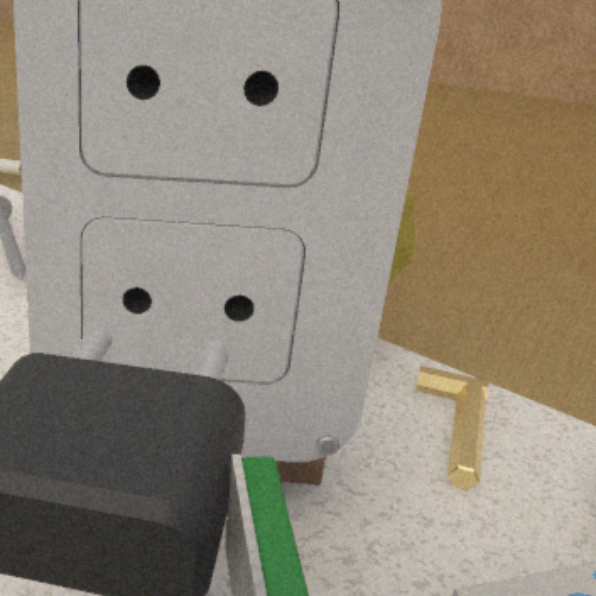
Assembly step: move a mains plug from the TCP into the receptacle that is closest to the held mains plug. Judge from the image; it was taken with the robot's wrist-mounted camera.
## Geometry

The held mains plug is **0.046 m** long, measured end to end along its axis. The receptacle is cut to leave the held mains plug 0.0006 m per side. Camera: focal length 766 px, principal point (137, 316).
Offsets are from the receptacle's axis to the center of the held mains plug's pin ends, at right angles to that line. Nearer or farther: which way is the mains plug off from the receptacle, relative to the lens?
Nearer
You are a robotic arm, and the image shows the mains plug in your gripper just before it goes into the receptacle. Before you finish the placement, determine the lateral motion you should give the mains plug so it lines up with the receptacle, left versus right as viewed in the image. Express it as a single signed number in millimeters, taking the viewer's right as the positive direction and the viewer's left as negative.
+4.2 mm
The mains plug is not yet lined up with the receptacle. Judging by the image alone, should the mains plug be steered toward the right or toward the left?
Toward the right
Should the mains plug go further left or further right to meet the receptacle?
right
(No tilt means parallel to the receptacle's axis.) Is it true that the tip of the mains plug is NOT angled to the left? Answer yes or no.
yes
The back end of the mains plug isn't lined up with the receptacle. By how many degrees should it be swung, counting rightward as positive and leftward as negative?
+8.3°
